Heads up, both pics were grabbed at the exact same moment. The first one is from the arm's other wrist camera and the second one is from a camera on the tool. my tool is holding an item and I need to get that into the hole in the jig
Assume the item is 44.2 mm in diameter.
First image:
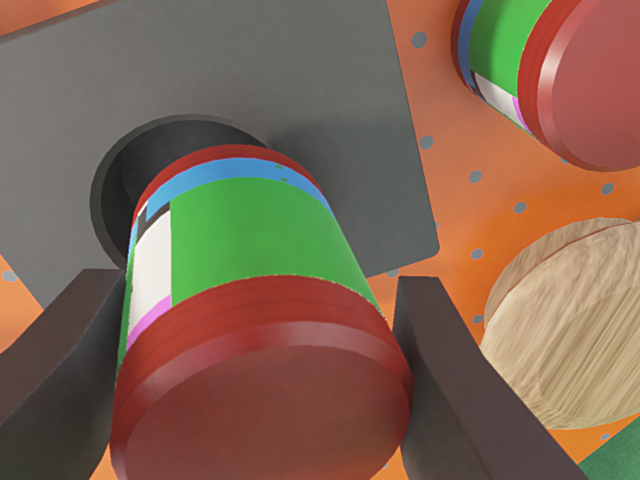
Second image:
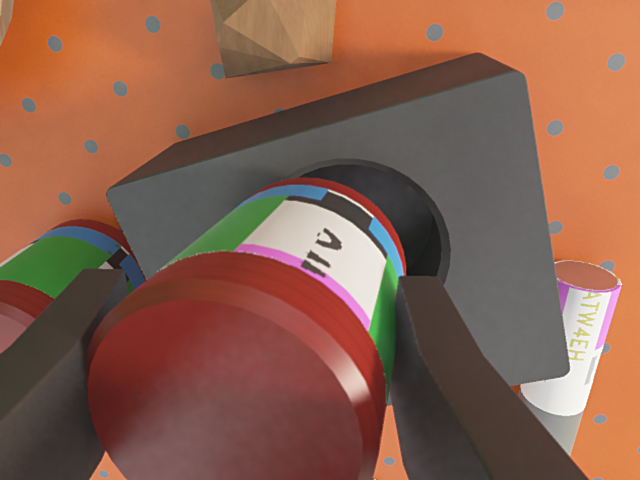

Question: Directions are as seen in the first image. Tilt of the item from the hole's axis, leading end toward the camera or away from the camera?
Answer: Toward

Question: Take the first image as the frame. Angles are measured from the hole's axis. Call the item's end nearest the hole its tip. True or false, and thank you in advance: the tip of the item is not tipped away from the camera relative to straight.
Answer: True

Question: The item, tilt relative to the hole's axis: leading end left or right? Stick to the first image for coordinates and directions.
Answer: Left

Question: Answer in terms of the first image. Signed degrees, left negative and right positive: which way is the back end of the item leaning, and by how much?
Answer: +7°

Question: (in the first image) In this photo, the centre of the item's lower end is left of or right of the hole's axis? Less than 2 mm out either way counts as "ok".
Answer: Right

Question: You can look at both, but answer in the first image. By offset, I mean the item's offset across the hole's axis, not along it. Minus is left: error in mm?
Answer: 8 mm
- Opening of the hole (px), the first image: (201, 217)
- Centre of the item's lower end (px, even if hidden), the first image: (233, 230)
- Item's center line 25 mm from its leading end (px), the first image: (247, 300)
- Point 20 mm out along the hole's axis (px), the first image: (194, 263)
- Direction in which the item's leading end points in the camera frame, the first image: [-0.23, -0.55, 0.80]
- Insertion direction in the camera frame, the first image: [-0.12, -0.51, 0.85]
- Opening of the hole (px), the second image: (347, 256)
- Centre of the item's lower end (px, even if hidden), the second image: (313, 265)
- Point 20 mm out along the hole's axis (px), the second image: (342, 298)
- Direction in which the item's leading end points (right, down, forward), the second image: [0.22, -0.34, 0.91]
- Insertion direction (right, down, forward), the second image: [0.10, -0.41, 0.91]
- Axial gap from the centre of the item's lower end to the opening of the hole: 6 mm
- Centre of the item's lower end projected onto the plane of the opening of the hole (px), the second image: (316, 253)
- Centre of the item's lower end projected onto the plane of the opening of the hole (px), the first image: (234, 216)
